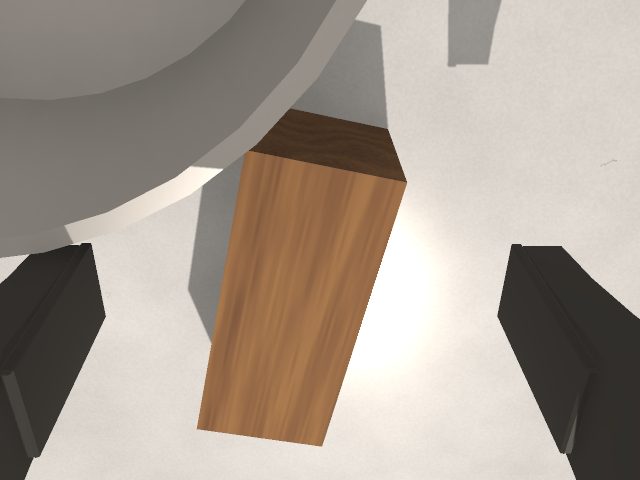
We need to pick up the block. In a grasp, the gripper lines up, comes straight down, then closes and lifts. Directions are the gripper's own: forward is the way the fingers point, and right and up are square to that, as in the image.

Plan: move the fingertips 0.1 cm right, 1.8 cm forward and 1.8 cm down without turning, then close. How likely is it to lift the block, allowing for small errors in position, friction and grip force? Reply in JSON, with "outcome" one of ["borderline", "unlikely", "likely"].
{"outcome": "borderline"}

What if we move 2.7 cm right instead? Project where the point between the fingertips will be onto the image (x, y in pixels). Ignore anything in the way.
[450, 281]

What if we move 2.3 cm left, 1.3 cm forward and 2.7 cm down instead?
[199, 351]

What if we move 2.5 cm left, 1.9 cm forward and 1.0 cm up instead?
[179, 184]

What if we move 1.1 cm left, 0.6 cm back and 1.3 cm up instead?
[236, 235]

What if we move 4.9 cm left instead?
[30, 280]

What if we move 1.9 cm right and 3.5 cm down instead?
[391, 418]
